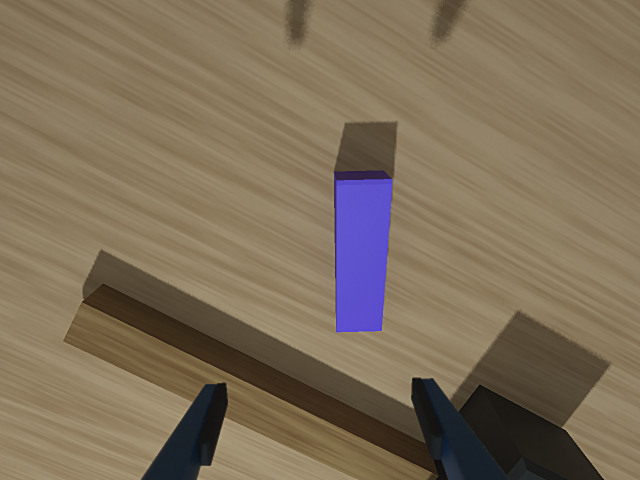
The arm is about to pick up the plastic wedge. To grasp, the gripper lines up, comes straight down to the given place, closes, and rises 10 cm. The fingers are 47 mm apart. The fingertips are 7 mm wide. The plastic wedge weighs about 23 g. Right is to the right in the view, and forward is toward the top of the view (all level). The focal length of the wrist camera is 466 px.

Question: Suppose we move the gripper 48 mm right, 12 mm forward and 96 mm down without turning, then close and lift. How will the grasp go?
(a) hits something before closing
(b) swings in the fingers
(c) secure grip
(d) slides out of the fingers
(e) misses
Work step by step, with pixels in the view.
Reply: Open fingertips: (369, 240) and (474, 237)
Their height above the table: 12 mm
Way in: a finger hits the plastic wedge at (367, 238).
Answer: a

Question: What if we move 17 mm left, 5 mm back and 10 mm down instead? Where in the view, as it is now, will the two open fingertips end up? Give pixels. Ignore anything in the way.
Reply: (173, 385) and (341, 380)

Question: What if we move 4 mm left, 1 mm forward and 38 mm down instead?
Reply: (234, 321) and (375, 318)
